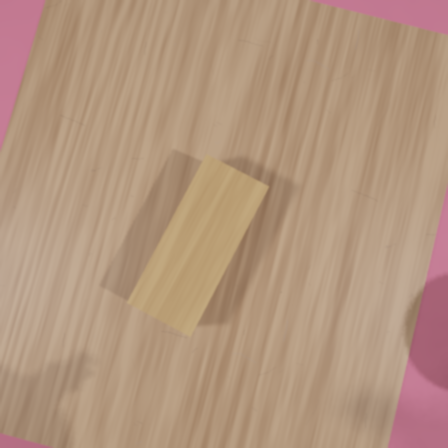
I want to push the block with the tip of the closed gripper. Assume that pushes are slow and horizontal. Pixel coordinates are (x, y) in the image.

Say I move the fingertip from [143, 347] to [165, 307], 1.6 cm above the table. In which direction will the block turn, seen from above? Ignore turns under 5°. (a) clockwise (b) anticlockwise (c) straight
c
